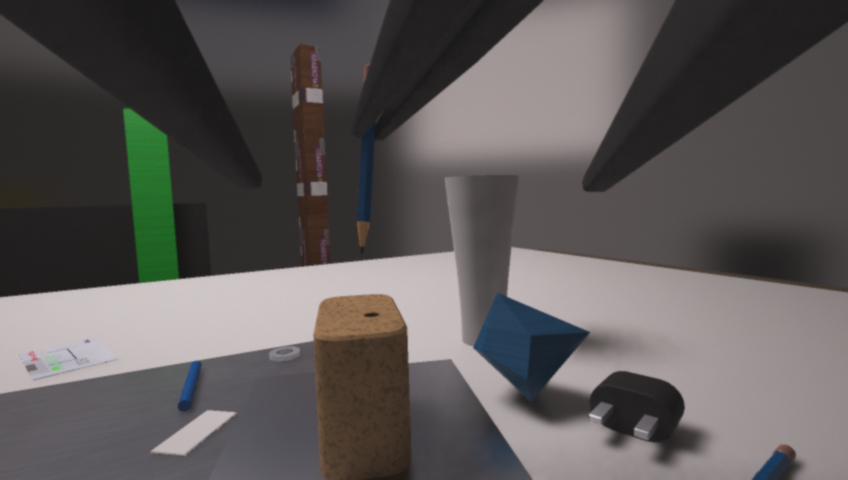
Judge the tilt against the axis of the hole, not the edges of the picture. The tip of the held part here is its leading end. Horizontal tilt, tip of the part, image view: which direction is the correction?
Right

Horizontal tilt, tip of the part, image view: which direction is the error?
Left

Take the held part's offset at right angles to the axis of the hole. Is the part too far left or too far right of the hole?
left

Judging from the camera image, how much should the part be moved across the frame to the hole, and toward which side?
3.6 mm toward the right

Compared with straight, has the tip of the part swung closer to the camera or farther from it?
closer

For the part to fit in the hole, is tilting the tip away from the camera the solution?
Yes

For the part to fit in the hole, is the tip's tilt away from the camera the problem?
No
